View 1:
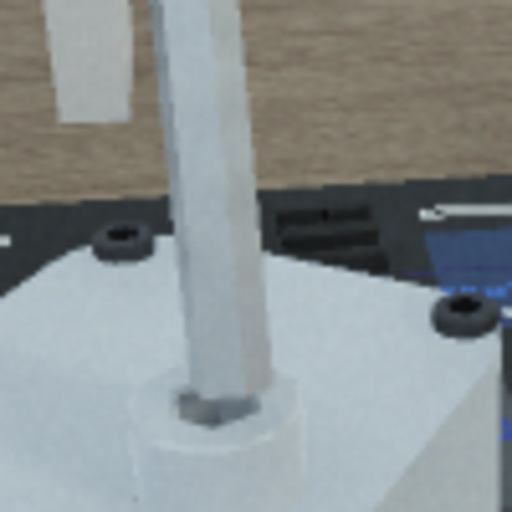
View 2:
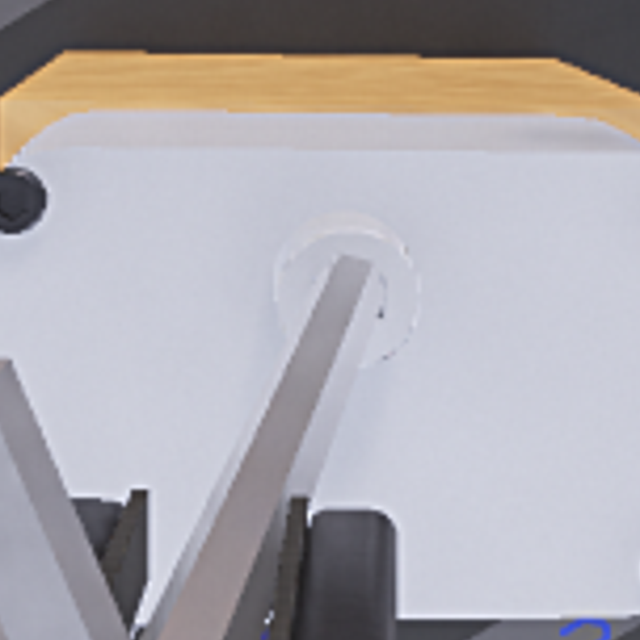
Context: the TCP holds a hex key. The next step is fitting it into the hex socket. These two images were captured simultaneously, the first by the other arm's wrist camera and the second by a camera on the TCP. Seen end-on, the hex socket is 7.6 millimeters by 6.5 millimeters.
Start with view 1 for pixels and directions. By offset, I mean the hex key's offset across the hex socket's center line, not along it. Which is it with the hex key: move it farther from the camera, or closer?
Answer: Move it farther from the camera, 1 mm.
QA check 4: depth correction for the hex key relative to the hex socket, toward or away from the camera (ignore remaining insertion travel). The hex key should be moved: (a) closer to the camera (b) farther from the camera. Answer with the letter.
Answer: b
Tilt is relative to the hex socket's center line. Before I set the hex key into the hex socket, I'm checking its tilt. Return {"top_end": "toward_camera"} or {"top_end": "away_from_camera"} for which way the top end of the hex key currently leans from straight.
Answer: {"top_end": "away_from_camera"}
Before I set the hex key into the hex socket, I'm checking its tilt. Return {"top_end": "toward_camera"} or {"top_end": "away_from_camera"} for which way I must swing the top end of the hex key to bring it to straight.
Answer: {"top_end": "toward_camera"}
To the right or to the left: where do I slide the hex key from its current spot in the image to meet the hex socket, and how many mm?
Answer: To the left, 2 mm
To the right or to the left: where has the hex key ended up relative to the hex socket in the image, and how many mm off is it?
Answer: To the right, 2 mm
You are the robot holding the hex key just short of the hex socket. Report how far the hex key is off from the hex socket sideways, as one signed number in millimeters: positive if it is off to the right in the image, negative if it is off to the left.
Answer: +2 mm
